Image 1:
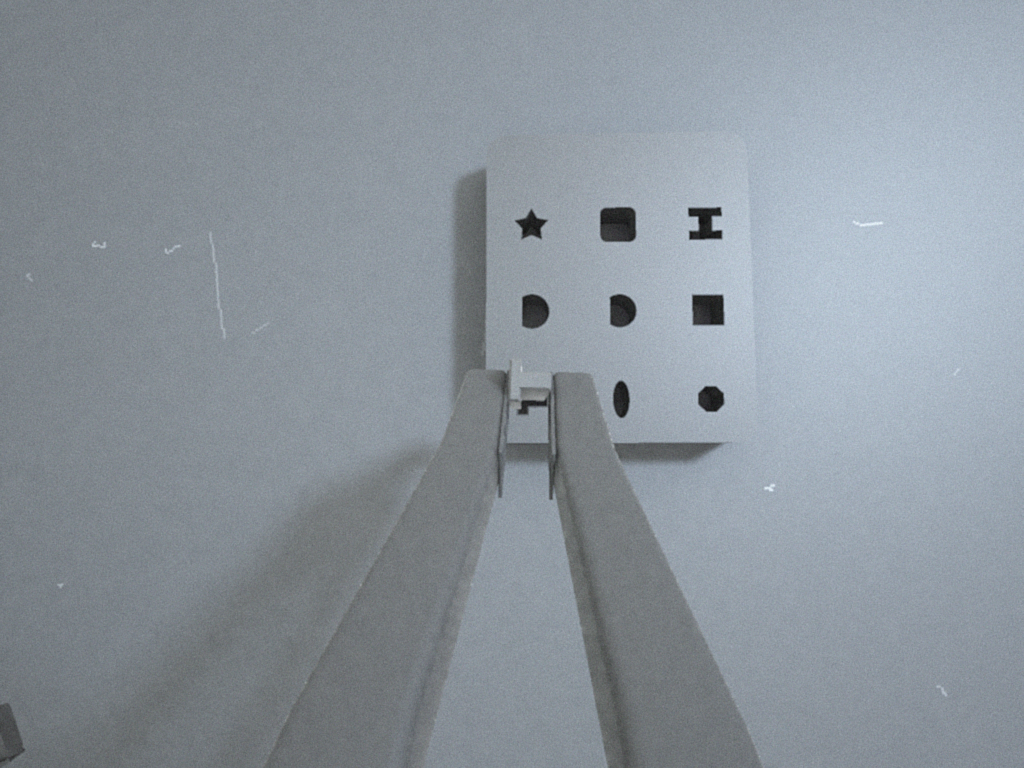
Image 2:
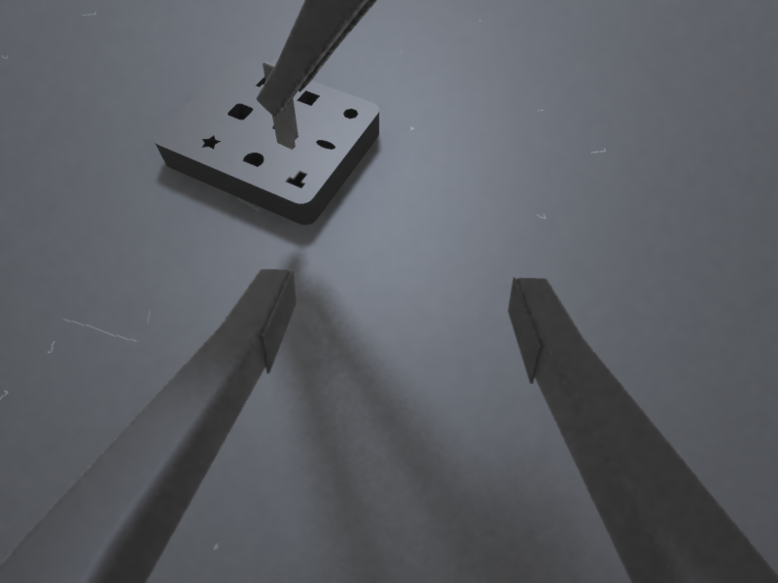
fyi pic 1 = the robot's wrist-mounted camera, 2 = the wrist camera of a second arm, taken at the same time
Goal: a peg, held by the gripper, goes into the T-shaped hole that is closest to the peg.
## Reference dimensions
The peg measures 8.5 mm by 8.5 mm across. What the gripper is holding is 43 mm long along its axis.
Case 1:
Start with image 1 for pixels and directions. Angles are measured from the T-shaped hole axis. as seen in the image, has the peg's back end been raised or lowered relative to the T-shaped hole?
it's been lowered.
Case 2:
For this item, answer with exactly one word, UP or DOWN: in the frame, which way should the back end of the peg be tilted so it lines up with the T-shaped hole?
UP
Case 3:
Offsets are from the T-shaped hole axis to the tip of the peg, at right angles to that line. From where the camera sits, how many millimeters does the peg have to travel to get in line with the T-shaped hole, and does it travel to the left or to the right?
1.2 mm, to the right
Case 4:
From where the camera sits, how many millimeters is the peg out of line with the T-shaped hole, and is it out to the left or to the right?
1.2 mm, to the left
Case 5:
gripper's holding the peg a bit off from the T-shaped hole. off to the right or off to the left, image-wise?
to the left
